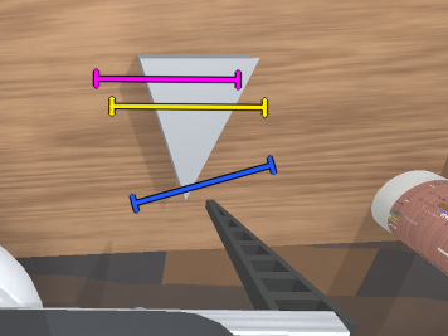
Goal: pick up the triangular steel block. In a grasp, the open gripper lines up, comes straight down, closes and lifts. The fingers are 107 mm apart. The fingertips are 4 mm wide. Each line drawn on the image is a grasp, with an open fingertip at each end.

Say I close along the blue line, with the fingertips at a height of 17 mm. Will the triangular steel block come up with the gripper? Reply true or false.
false
